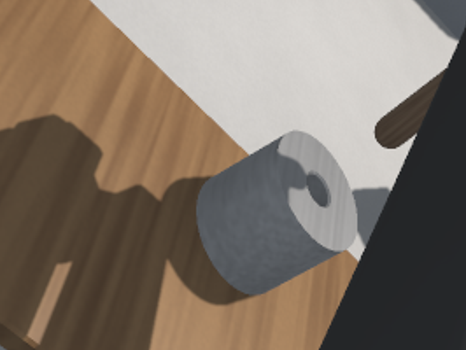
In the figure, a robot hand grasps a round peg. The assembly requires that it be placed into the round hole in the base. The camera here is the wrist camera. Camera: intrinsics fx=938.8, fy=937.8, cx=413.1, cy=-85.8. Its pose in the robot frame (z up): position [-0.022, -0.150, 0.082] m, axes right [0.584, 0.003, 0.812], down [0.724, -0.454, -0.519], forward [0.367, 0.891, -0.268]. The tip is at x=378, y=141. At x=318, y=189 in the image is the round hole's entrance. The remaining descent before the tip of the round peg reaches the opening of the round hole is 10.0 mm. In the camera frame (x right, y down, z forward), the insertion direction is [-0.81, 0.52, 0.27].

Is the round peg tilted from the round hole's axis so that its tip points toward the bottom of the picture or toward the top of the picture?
down
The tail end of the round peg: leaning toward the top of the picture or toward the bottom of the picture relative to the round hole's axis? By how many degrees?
7° up
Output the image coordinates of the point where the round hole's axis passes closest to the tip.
x=377, y=156
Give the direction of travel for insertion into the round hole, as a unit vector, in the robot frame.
[0.00, 0.00, -1.00]
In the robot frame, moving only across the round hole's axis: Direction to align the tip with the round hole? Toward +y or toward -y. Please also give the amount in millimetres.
3 mm -y
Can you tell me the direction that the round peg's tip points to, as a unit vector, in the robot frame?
[0.07, -0.12, -0.99]
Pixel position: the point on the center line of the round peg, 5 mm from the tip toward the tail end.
x=406, y=120
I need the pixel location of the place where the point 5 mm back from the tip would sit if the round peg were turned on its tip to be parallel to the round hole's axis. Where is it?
x=408, y=124
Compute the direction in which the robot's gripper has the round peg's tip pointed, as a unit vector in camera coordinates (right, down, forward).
[-0.76, 0.62, 0.19]
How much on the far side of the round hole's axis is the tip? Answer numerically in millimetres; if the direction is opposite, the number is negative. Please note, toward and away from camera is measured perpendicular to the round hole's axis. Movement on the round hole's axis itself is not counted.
+3
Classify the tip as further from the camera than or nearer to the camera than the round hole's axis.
further
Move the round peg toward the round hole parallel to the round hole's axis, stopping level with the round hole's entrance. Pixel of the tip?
x=321, y=173
